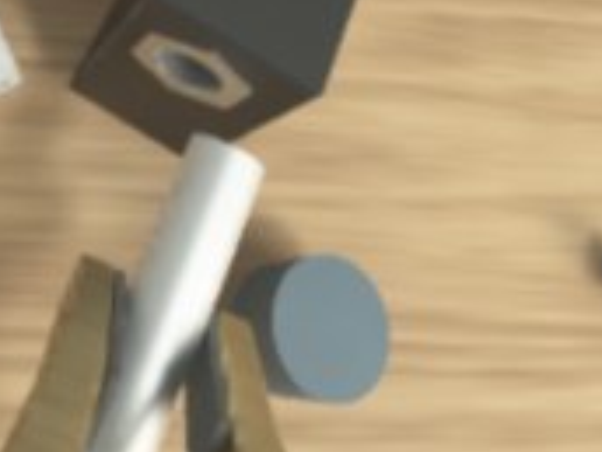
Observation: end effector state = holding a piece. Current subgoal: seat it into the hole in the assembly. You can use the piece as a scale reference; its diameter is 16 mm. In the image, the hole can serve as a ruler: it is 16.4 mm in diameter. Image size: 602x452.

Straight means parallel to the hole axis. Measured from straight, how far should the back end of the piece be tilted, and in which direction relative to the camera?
8°, toward the camera
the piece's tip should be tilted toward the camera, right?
no
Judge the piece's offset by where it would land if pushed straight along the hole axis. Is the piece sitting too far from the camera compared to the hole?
No
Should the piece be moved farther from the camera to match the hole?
Yes
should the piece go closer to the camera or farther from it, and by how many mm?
farther from the camera, 10.0 mm
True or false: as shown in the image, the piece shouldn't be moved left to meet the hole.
False
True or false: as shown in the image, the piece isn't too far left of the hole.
True
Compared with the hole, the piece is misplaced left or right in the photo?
Right
